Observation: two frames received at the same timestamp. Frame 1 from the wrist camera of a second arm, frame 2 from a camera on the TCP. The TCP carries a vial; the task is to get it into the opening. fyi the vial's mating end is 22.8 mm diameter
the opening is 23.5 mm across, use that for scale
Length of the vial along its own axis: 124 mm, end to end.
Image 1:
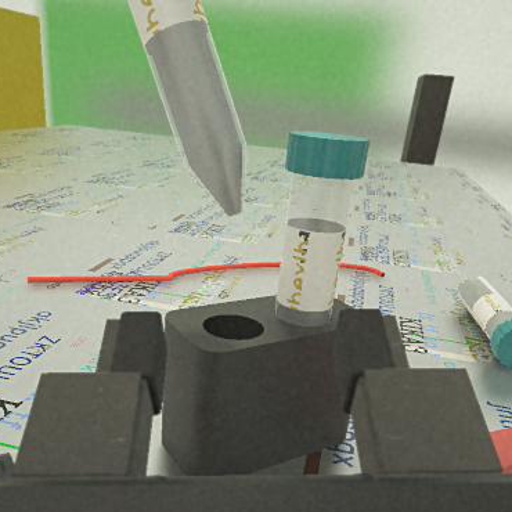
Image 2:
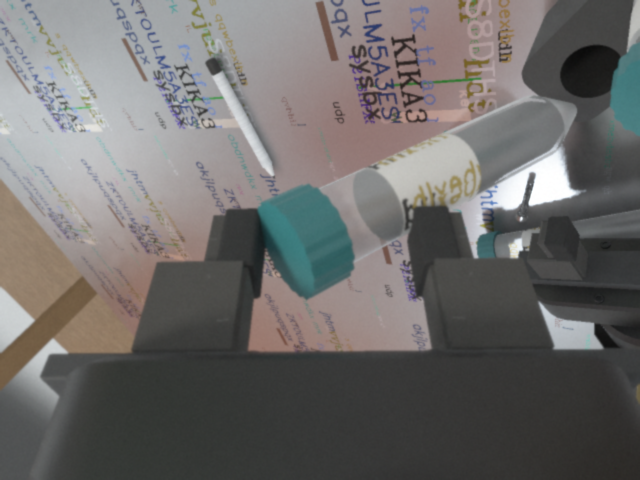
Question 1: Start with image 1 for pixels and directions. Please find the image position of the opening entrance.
(233, 326)

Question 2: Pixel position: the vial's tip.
(235, 216)

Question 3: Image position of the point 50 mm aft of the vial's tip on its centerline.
(188, 73)

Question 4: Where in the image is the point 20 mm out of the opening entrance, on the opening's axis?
(237, 276)

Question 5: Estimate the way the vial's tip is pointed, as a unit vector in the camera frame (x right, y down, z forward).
[0.32, 0.93, 0.16]

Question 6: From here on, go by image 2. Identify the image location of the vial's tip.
(569, 110)

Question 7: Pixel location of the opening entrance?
(590, 72)

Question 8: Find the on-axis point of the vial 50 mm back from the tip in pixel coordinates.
(476, 156)

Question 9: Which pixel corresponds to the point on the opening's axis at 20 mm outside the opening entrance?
(586, 94)

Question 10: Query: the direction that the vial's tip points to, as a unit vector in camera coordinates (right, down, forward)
[0.82, -0.41, 0.40]

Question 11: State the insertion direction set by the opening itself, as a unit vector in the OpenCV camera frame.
[0.45, -0.66, 0.60]

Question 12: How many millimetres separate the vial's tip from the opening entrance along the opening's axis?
40 mm

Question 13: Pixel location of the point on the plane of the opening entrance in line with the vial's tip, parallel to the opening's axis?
(581, 63)

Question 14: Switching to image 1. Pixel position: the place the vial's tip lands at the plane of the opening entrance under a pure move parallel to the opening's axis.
(226, 320)

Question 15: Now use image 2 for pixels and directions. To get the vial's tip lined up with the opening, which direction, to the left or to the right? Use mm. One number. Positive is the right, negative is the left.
4

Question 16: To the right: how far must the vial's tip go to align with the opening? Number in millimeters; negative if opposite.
4

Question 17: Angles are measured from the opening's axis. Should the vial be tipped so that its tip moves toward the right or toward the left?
Its tip should move toward the left.

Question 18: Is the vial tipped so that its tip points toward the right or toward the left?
Its tip points toward the right.

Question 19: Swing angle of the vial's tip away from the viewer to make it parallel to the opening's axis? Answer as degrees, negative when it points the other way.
-7

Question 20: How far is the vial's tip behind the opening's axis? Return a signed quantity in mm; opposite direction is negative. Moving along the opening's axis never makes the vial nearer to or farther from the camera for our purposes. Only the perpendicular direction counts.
-4

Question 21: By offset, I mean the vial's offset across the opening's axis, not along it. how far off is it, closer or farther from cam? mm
closer, 4 mm

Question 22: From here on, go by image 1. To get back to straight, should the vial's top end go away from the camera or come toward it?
Toward

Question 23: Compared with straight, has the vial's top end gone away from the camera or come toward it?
Away
